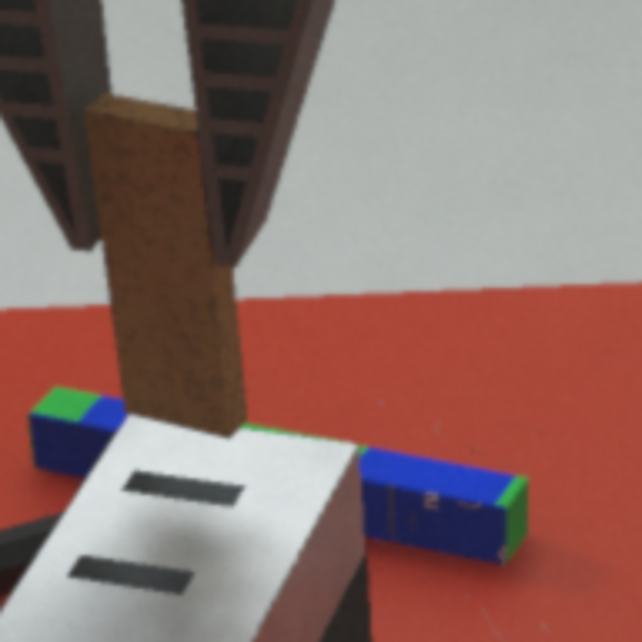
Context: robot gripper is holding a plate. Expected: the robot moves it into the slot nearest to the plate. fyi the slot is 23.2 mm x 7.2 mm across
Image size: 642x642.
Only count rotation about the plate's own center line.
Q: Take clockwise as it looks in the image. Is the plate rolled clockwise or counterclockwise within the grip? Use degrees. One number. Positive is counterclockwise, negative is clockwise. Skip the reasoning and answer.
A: -10.2
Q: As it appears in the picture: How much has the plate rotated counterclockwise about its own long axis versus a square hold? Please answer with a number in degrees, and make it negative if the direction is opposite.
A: -10.2
